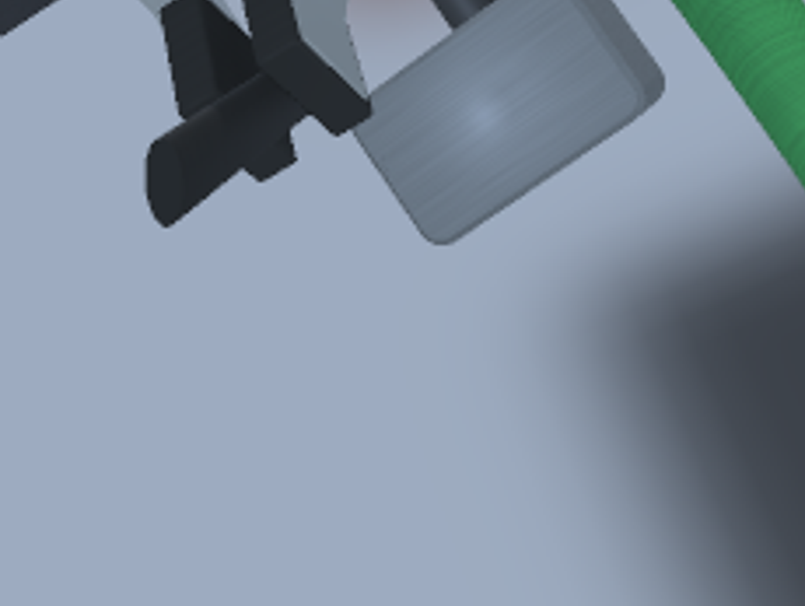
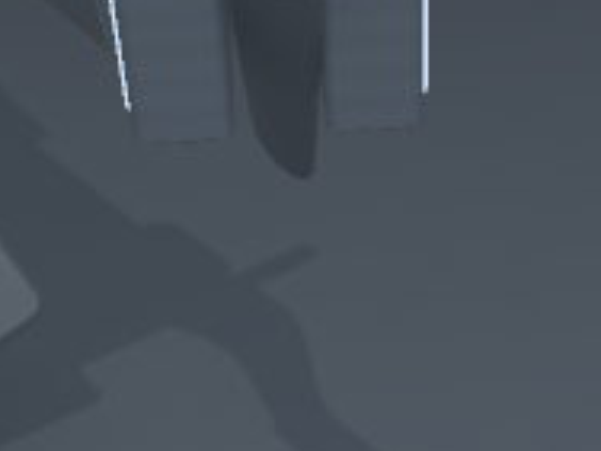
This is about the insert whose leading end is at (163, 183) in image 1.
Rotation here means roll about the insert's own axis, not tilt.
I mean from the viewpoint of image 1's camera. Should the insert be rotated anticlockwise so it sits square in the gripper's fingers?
Yes
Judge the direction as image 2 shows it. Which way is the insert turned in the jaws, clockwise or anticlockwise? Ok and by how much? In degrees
29° anticlockwise
